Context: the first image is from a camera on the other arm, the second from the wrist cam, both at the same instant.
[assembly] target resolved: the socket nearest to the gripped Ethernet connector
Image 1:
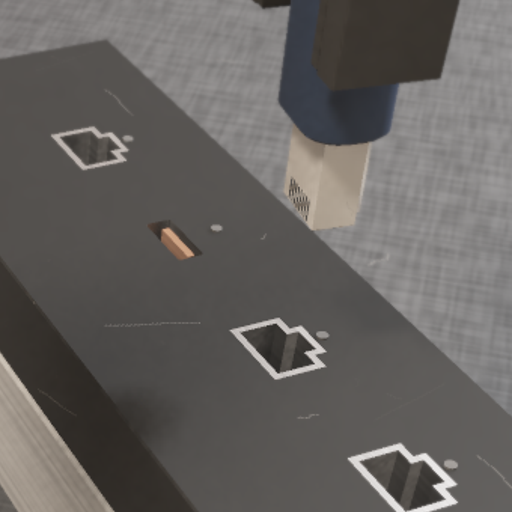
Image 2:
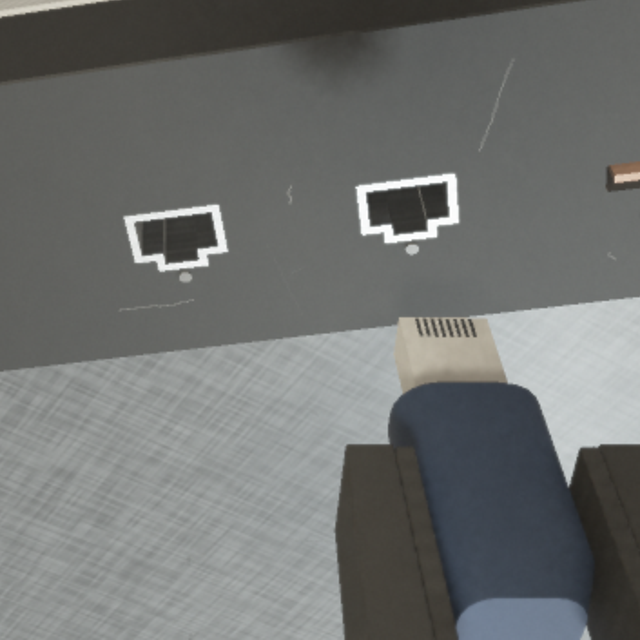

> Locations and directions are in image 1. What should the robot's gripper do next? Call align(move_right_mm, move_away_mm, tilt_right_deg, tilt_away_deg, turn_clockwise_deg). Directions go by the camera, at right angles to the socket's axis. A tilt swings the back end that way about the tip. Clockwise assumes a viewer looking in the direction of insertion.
align(-2.1, -2.2, 2, 0, -11)
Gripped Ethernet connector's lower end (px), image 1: (318, 209)
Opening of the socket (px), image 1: (277, 348)
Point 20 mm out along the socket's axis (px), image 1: (297, 240)
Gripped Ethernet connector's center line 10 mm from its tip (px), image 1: (327, 148)
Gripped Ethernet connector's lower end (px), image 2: (439, 334)
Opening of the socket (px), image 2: (407, 204)
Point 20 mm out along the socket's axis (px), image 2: (429, 296)
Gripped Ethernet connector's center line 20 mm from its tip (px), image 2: (470, 448)
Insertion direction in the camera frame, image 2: [0.03, -0.56, 0.83]
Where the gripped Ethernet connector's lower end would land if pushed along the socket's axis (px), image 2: (412, 219)
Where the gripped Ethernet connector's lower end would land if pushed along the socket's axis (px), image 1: (291, 342)

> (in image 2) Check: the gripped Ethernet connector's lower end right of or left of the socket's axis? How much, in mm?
0.2 mm right

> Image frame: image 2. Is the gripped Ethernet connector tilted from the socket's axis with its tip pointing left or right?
Left

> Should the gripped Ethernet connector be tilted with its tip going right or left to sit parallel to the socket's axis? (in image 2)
Right
